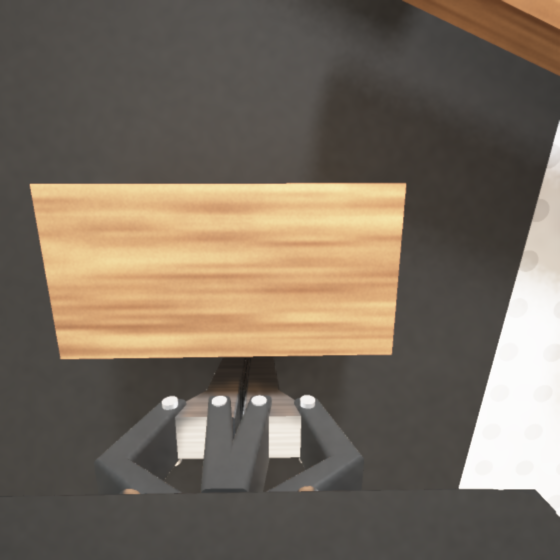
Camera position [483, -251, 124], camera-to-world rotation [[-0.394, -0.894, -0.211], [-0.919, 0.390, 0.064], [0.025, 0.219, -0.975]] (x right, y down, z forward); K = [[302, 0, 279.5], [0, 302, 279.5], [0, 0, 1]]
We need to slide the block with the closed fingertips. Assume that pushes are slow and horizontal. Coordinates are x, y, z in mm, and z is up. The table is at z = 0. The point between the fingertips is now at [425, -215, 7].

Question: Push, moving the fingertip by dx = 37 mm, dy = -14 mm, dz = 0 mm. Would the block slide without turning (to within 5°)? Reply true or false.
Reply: true

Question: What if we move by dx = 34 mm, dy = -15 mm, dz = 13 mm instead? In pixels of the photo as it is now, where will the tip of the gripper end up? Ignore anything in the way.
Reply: [243, 297]

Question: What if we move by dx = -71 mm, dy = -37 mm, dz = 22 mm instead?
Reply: [402, 514]

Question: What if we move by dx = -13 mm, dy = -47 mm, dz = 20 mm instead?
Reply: [377, 384]

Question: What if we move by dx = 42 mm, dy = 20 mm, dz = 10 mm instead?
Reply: [150, 313]
